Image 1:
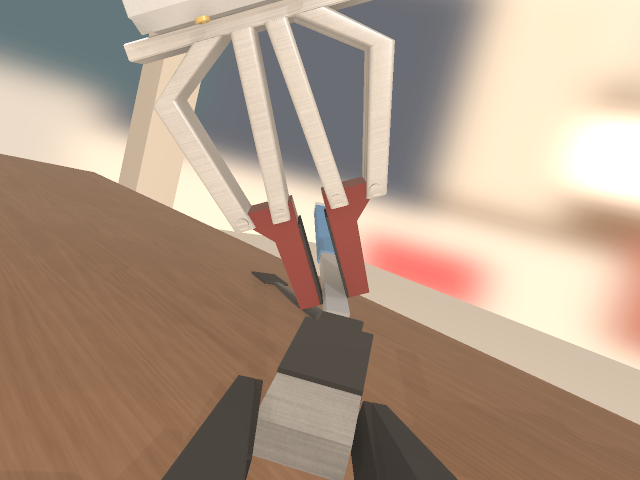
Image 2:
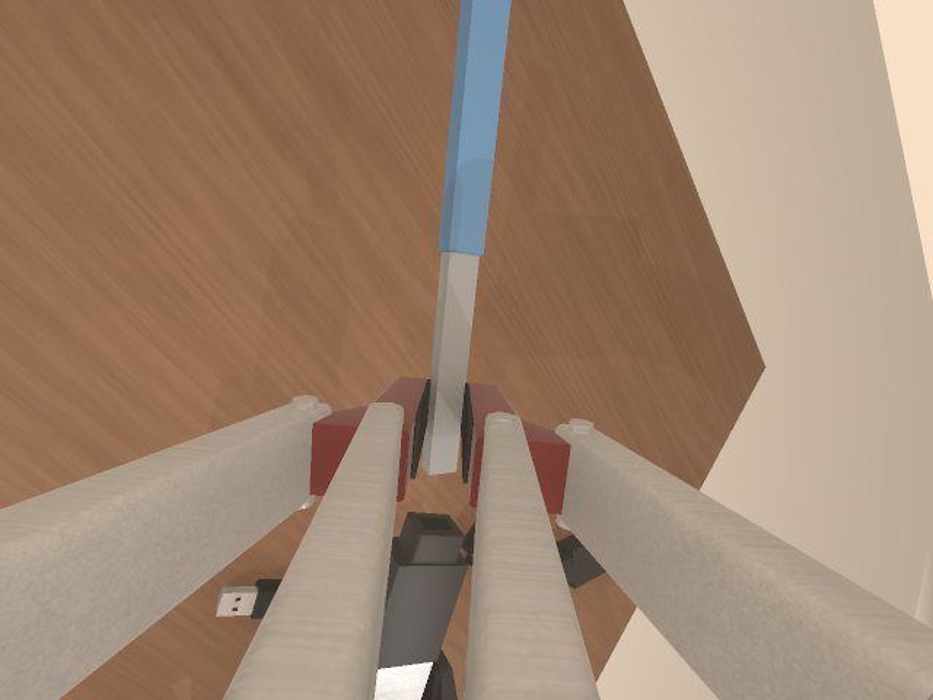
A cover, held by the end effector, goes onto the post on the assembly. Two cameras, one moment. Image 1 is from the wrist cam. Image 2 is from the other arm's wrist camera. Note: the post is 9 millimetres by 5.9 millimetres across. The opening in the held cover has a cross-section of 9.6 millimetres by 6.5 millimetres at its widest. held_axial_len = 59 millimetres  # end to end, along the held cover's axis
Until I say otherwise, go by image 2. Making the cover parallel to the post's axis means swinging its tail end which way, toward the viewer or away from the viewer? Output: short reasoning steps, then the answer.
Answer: Leading end at (435, 523)
50 mm back along its center line: (386, 675)
If it were straight, that would be at (421, 666)
The difference has a component of 16.0 px toward the viewer
At about 3.08 px/mm, that's 16.0 / 3.08 = 5.2 mm
Its tail end leans asin(5.2 / 50) = 6° that way, so its leading end points away from the viewer
Answer: away
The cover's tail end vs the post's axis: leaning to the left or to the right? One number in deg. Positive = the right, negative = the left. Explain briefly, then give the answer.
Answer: Leading end at (435, 523)
50 mm back along its center line: (386, 675)
If it were straight, that would be at (421, 666)
The difference has a component of 33.4 px to the left
At about 3.2 px/mm, that's 33.4 / 3.2 = 10.4 mm
Its tail end leans asin(10.4 / 50) = 12° that way, so its leading end points to the right
Answer: -12
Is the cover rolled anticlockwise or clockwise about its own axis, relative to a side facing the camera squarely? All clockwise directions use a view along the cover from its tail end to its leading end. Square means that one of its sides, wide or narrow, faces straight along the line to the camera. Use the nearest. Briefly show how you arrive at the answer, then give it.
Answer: Across its leading end, its midline runs from (412, 522) to (457, 524)
Square to the camera, that would run from (412, 515) to (459, 532)
So it's rolled about 32° clockwise
Answer: clockwise
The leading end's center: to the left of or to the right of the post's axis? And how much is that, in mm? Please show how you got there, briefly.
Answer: Leading end at (435, 523), post at (439, 469)
Gap along the axis ≈ 15.7 mm
Pushed straight on, it lands at (440, 475)
Its miss has a component of 2.4 px to the right
Scale that way ≈ 3.34 px/mm
Offset = 2.4 / 3.34 = 0.7 mm
Answer: right, 0.7 mm
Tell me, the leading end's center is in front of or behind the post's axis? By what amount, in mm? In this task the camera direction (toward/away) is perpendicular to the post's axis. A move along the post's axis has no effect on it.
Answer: in front, 3.7 mm
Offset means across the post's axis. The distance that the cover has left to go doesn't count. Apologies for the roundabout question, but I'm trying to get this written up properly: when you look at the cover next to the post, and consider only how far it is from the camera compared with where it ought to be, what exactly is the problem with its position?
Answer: It's too close to the camera
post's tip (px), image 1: (336, 318)
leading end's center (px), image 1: (339, 331)
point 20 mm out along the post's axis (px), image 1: (340, 347)
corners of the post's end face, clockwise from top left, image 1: (326, 310), (350, 313), (346, 327), (324, 323)
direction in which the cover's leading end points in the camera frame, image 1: [0.20, -0.27, 0.94]
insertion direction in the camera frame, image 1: [-0.03, -0.32, 0.95]
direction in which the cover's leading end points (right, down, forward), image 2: [0.31, -0.95, -0.04]
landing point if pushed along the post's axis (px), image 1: (336, 310)
